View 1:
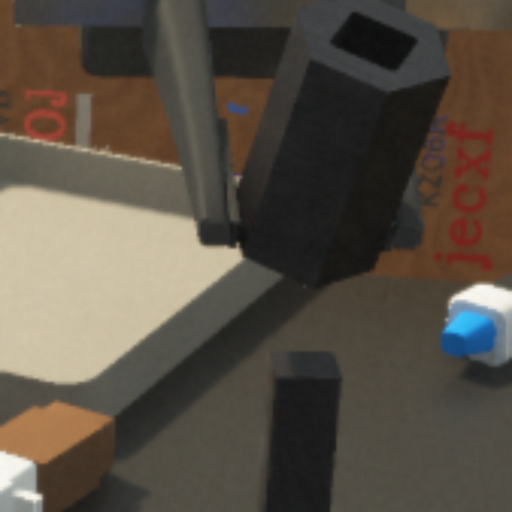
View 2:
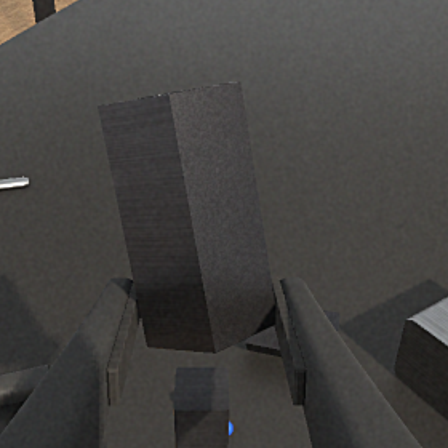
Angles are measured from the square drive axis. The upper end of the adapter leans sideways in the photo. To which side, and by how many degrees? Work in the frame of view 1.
Right, 12.4°
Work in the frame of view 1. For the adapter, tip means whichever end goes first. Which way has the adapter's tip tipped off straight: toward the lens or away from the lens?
Away from the lens, by 17.6°.
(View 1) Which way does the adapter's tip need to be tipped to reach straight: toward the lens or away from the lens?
Toward the lens, by 17.6°.
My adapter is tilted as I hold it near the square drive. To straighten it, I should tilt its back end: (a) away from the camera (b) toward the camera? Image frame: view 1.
a
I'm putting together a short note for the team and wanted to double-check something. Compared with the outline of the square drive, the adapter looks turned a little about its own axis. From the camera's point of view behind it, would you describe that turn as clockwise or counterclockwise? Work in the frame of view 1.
Clockwise
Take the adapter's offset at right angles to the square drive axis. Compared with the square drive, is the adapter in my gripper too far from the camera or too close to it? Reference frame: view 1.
It's too far from the camera.
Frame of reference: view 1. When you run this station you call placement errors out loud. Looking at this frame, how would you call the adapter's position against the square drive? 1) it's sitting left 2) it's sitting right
1
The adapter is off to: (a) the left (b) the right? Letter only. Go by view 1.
a
